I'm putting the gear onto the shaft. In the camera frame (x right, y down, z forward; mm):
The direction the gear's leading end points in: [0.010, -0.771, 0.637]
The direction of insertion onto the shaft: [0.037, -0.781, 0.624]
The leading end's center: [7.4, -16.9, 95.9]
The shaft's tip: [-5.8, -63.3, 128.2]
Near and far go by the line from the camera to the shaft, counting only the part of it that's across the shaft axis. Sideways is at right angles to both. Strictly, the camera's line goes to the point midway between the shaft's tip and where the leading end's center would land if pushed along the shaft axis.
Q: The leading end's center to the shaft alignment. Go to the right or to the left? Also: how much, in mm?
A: left, 15.5 mm

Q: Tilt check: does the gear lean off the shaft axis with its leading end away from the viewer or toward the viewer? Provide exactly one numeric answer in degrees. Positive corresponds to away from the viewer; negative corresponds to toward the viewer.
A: 1

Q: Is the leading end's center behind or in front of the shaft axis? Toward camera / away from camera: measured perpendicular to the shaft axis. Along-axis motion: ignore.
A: behind

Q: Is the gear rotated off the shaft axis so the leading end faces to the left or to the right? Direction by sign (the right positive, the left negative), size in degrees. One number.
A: -2
